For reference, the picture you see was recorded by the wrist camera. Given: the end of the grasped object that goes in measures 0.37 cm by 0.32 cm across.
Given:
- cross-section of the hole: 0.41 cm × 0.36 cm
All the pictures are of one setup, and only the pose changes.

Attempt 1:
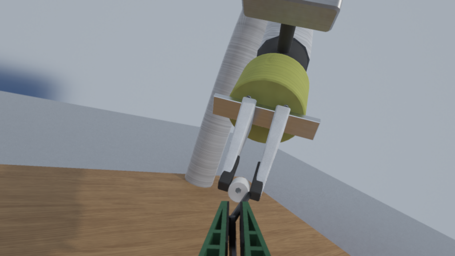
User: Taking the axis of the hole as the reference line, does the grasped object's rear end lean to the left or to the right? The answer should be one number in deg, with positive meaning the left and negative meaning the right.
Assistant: 5

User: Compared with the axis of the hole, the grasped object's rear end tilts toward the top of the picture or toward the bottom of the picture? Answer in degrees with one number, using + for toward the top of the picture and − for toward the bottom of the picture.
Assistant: 1

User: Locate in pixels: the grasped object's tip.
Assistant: (248, 194)

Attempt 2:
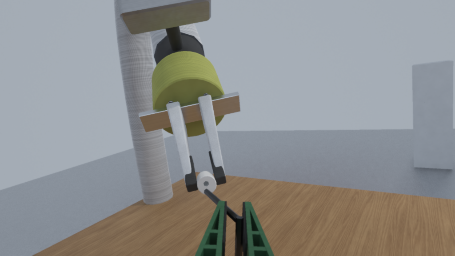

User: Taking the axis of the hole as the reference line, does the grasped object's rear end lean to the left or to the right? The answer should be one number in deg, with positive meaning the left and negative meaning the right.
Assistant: -13

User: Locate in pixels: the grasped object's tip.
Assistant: (206, 191)
